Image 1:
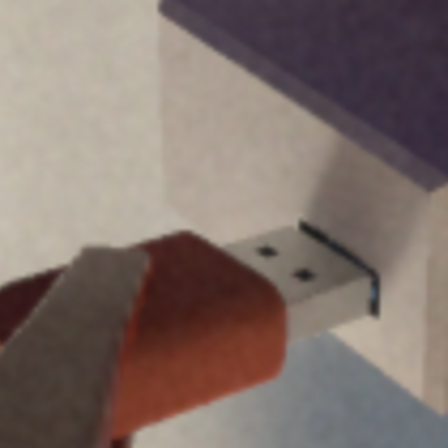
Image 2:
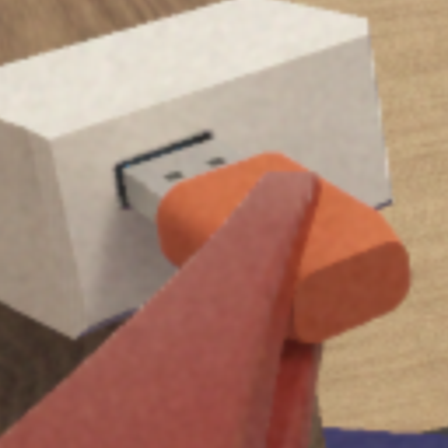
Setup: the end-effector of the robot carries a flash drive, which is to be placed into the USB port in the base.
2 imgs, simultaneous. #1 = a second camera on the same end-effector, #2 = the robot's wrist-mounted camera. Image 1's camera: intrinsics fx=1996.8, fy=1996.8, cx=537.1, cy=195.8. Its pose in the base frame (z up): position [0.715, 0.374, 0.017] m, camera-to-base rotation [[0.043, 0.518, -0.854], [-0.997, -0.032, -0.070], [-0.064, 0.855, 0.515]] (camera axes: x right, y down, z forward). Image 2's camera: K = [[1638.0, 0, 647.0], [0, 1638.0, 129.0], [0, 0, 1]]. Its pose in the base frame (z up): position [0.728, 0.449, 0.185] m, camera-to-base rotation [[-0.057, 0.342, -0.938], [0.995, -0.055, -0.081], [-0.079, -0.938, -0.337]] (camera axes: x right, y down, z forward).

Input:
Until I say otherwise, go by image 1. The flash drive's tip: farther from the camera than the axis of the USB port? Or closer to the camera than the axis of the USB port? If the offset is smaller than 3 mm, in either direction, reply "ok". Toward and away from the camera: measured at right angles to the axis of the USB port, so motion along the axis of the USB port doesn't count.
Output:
ok
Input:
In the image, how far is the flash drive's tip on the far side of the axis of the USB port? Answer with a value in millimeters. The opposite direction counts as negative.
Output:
0
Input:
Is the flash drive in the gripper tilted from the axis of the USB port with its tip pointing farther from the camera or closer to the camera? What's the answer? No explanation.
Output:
farther
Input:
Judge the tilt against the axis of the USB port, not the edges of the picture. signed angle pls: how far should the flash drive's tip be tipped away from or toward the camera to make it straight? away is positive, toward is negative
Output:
-8°
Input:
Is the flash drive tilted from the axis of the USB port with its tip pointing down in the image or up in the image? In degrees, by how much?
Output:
down, 3°
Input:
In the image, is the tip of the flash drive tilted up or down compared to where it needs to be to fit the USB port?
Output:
down
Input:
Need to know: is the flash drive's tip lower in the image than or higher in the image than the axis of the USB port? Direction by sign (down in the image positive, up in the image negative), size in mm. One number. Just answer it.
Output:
0
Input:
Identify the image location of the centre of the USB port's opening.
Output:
[338, 268]
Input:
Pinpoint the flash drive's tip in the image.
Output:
[329, 269]
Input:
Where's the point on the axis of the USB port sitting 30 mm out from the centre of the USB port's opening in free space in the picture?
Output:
[57, 381]
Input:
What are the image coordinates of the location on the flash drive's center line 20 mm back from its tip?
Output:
[158, 326]
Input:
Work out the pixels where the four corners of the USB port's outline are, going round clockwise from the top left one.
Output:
[298, 215], [380, 274], [379, 321], [298, 261]
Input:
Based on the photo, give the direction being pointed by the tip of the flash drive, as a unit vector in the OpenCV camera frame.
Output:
[0.67, -0.23, 0.70]
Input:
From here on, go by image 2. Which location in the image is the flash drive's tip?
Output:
[173, 170]
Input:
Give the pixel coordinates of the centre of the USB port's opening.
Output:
[167, 168]
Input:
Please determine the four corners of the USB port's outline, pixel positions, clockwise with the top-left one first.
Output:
[113, 164], [210, 130], [218, 172], [121, 208]
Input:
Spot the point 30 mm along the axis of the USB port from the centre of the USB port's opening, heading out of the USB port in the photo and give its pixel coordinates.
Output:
[324, 224]
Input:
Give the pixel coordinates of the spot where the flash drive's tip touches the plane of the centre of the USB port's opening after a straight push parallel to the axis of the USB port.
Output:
[168, 168]
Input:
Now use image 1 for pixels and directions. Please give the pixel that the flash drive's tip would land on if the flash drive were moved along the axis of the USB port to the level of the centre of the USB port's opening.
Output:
[336, 266]
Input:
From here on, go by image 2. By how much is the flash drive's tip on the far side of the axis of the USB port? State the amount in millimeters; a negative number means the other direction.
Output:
0
